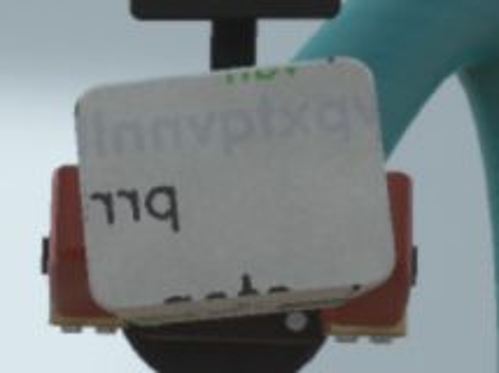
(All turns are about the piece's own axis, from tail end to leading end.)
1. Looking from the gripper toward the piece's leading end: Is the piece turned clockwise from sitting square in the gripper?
Yes
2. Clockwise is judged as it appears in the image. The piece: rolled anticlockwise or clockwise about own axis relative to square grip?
Anticlockwise
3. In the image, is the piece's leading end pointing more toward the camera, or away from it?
Toward
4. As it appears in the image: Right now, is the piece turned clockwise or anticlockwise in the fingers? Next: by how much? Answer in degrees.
Anticlockwise, 7°
